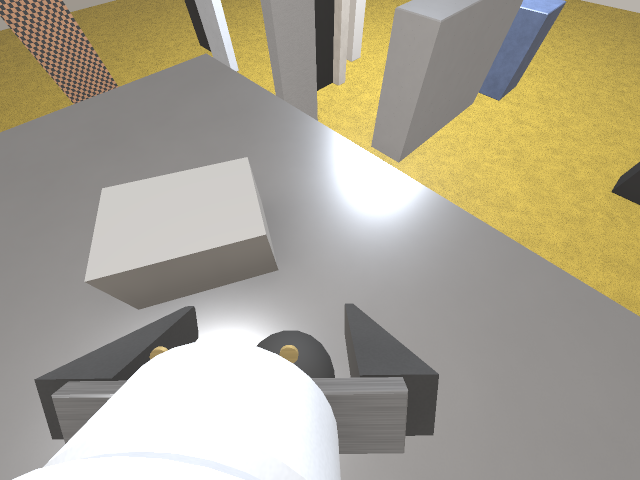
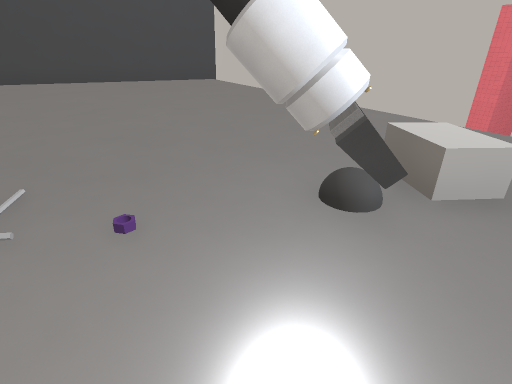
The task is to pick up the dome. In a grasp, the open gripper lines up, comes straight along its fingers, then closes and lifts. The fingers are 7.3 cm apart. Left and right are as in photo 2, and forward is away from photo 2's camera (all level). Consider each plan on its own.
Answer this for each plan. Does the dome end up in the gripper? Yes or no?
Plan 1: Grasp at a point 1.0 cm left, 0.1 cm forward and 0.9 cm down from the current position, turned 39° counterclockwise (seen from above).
No
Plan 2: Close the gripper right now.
No
